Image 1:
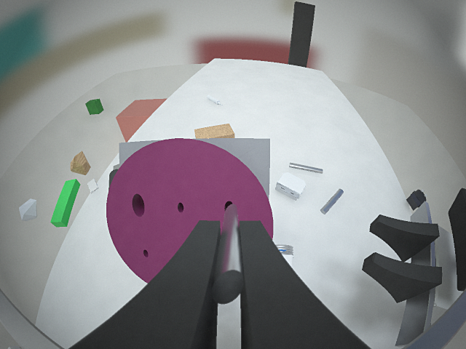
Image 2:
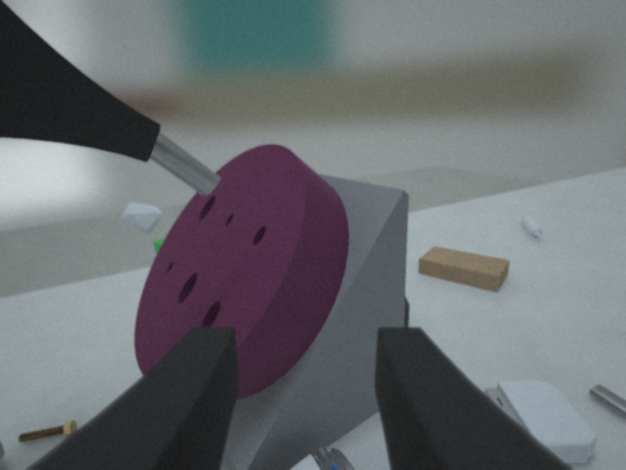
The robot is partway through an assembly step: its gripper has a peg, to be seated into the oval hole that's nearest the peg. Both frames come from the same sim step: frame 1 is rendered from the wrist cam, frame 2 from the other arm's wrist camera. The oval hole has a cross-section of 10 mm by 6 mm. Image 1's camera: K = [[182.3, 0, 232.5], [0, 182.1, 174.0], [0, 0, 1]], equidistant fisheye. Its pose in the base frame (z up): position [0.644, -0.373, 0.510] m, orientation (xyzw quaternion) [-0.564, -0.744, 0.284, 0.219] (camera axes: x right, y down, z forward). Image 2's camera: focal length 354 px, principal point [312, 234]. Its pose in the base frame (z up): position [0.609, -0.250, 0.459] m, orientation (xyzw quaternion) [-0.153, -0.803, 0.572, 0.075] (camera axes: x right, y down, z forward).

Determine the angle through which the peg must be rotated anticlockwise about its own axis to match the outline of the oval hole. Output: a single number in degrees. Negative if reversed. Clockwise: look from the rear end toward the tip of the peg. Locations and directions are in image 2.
21
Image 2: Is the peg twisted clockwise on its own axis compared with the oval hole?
yes
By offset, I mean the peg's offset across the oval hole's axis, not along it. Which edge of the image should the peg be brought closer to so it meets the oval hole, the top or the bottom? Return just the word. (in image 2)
bottom
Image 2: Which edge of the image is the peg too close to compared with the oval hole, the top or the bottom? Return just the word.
top
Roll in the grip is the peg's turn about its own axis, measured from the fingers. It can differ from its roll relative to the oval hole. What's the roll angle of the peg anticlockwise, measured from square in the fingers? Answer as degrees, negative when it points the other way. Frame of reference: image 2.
-21
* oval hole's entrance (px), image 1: [229, 208]
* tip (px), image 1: [230, 213]
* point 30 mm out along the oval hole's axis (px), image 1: [228, 226]
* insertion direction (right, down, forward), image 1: [-0.01, -0.11, 0.99]
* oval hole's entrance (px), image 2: [259, 235]
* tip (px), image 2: [212, 186]
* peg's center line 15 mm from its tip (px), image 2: [177, 162]
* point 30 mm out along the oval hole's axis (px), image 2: [199, 199]
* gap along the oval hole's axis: 29.0 mm
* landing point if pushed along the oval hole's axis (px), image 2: [268, 223]
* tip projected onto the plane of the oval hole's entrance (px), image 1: [230, 198]
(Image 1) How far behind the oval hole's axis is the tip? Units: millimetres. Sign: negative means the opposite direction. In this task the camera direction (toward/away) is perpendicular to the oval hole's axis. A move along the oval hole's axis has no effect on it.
-6.4
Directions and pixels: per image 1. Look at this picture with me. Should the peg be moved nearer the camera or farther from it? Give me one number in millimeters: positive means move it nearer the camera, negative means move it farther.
-6.4 mm
